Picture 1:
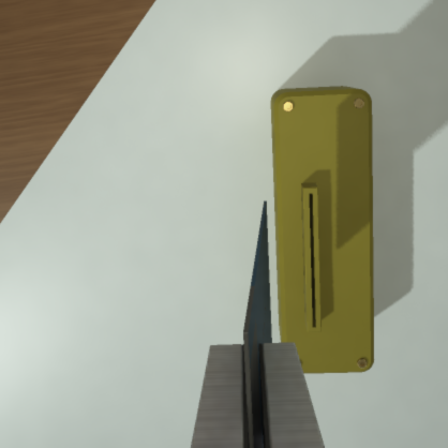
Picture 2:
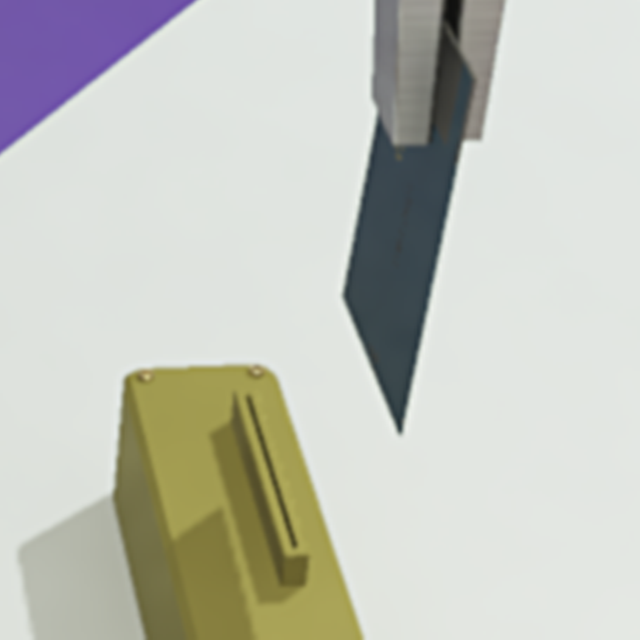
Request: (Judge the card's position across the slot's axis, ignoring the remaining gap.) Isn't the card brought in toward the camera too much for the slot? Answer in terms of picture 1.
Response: Yes
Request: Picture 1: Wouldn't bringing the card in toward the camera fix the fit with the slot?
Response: No
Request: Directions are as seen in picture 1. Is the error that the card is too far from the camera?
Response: No
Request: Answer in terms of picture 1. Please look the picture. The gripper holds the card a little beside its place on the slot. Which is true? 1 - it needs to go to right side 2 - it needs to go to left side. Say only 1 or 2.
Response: 1
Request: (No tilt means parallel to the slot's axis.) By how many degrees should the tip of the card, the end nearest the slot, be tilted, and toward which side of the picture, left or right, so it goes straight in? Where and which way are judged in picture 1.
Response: 4° to the left
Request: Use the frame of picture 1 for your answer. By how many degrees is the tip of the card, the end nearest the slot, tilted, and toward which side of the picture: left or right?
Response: 4° to the right
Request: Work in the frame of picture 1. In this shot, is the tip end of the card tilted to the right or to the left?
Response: It's tilted to the right.
